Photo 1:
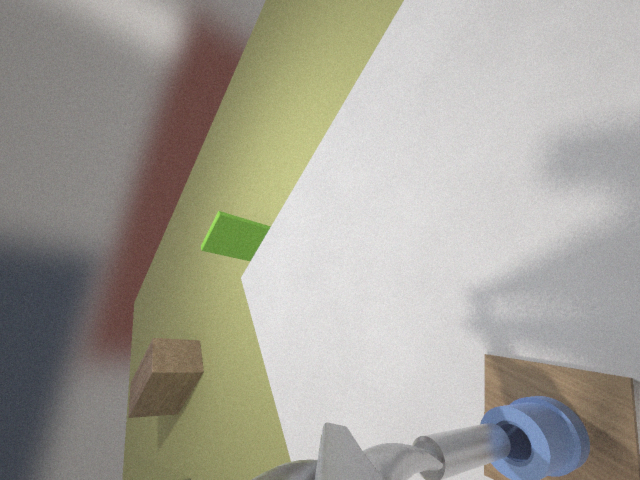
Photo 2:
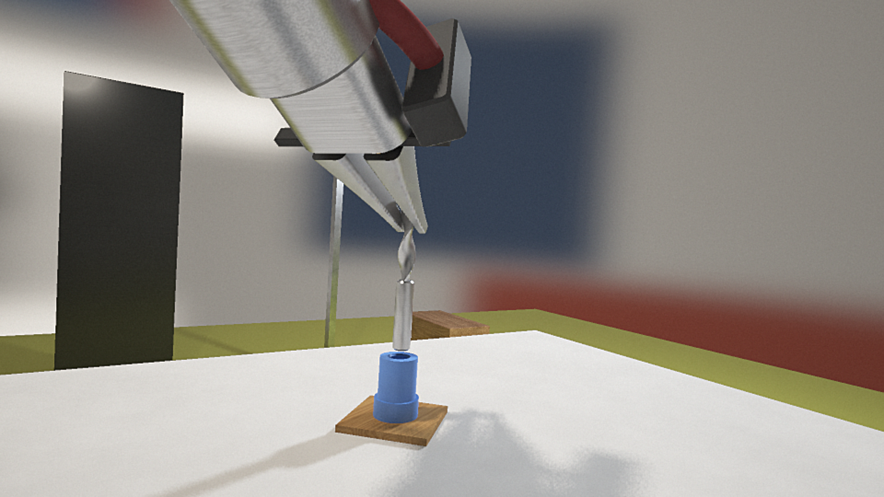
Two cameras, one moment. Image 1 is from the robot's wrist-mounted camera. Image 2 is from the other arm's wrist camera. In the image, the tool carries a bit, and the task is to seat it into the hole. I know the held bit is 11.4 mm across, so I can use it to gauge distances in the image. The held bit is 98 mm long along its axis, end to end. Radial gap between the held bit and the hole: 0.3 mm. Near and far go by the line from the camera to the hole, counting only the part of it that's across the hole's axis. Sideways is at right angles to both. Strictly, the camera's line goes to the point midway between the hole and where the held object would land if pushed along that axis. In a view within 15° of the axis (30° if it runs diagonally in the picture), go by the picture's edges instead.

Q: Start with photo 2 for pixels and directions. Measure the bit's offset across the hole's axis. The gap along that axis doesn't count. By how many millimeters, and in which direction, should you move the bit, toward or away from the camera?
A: 4.3 mm toward the camera
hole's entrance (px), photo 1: [511, 442]
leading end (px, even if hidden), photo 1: [495, 440]
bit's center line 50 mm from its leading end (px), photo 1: [413, 462]
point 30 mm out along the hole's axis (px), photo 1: [470, 455]
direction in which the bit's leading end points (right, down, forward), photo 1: [0.78, 0.24, 0.58]
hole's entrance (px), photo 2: [399, 356]
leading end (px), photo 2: [401, 349]
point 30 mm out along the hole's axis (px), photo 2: [401, 308]
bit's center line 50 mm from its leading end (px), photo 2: [405, 271]
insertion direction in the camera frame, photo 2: [-0.06, 1.00, 0.04]
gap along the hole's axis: 3.3 mm
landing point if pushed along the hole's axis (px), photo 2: [400, 354]
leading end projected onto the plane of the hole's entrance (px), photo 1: [499, 439]
